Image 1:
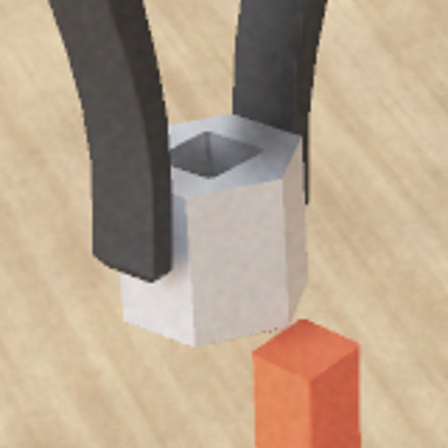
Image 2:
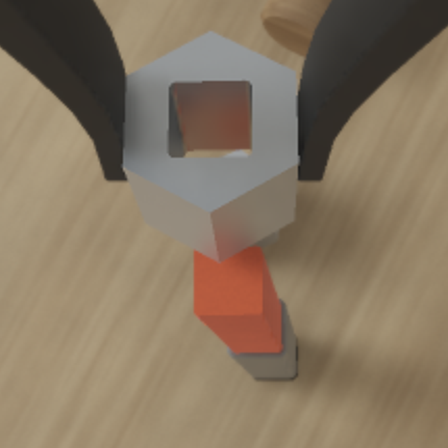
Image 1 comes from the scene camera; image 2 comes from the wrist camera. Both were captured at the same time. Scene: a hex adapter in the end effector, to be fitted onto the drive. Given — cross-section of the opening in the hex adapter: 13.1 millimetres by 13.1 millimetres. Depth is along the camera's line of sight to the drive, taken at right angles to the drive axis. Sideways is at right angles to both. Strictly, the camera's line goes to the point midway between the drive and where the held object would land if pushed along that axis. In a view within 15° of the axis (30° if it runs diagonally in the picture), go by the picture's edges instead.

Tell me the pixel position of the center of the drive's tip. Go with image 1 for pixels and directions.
(305, 348)
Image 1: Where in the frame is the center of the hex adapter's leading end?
(217, 301)
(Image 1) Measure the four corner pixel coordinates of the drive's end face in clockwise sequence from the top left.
(249, 353), (302, 317), (361, 344), (309, 381)
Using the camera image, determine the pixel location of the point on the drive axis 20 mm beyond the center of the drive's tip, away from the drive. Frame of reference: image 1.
(303, 245)
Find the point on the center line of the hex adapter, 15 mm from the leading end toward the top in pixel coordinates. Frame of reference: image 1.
(212, 220)
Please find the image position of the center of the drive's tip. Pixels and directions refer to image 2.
(227, 280)
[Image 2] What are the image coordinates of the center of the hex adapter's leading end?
(219, 182)
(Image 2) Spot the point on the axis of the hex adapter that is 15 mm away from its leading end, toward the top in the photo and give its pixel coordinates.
(214, 149)
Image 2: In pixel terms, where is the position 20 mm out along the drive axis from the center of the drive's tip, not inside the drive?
(213, 258)
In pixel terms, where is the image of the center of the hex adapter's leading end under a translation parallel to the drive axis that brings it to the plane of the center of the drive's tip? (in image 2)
(221, 186)
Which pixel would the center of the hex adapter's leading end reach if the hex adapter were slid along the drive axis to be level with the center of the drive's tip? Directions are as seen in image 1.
(217, 313)
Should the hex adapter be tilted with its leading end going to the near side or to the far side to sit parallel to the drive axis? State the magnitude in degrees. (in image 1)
6 deg to the far side
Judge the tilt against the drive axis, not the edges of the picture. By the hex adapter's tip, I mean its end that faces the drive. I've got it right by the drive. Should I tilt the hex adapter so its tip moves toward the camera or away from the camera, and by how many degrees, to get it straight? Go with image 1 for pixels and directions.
Tip away from the camera, 6°
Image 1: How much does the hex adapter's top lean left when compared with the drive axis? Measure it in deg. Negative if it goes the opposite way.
1
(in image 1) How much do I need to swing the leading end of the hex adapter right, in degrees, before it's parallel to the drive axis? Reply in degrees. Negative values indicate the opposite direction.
-1
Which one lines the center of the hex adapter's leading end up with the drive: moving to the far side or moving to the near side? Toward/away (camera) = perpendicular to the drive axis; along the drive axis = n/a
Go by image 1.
Near side
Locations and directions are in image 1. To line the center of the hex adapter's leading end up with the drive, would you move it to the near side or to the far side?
Near side
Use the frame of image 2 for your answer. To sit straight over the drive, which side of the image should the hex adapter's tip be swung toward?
Right
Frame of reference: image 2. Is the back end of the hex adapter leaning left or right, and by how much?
Right, 5°
